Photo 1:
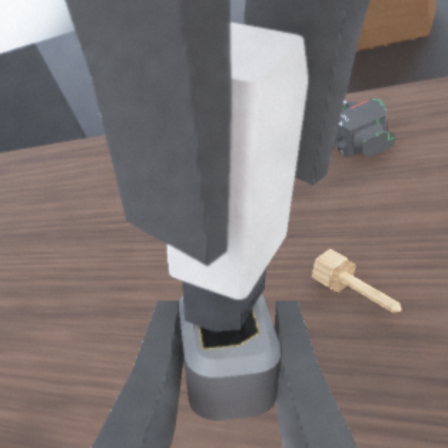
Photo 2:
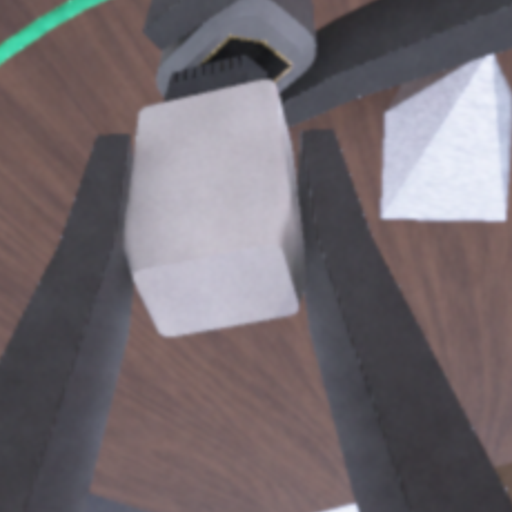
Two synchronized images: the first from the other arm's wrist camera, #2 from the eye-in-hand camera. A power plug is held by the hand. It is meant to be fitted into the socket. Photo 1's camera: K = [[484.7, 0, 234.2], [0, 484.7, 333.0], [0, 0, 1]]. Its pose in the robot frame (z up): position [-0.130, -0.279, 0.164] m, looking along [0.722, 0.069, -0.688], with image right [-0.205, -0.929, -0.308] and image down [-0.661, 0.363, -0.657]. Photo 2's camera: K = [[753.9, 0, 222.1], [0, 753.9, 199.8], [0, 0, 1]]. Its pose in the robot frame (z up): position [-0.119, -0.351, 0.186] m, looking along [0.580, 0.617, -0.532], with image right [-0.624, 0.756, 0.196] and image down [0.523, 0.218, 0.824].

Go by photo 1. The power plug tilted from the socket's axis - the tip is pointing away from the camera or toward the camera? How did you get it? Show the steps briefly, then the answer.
If it were straight, the power plug would be seen about 51° from end-on
It's seen about 45° from end-on
Its rear end leans 51 - 45 = 6° toward the camera, so its tip points away from the camera
So: Away

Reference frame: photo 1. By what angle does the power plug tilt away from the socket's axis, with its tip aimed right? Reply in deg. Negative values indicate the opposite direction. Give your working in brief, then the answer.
Tip at x=228, y=301
30 mm back along its center line: x=233, y=175
If it were straight, that would be at x=229, y=166
The difference has a component of 4.1 px right
At about 5.8 px/mm, that's 4.1 / 5.8 = 0.7 mm
Its rear end leans asin(0.7 / 30) = 1° that way, so its tip points left
So: -1

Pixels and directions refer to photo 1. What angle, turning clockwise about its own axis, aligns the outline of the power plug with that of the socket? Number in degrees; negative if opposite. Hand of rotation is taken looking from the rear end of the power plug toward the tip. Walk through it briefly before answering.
Across its tip, its midline runs from x=205, y=293 to x=252, y=309
Matched to the socket, that would run from x=202, y=303 to x=254, y=298
So it's rolled about 34° clockwise
So: -34

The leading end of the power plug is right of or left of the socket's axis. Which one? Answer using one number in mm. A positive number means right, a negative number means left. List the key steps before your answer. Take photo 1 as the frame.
Tip at x=228, y=301, socket at x=225, y=314
Gap along the axis ≈ 1.7 mm
Pushed straight in, it lands at x=228, y=307
Its miss has a component of 3.3 px right
Scale that way ≈ 4.61 px/mm
Offset = 3.3 / 4.61 = 0.7 mm
So: 0.7

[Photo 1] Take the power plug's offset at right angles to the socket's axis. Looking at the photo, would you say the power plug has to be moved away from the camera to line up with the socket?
No
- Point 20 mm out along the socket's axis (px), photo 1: x=225, y=232
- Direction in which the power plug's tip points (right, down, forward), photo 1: [-0.04, 0.66, 0.75]
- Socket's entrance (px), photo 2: x=230, y=79
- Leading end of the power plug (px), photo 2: x=216, y=89
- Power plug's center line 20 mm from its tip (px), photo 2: x=216, y=156
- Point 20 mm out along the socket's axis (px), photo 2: x=223, y=153
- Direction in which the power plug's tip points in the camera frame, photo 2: [-0.01, -0.64, 0.76]
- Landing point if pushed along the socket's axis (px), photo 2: x=217, y=83

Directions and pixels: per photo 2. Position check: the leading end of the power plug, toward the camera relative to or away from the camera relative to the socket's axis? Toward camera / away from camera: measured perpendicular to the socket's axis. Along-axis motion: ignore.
Away

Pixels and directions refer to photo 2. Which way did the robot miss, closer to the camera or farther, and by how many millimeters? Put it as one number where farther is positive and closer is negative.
+1.2 mm
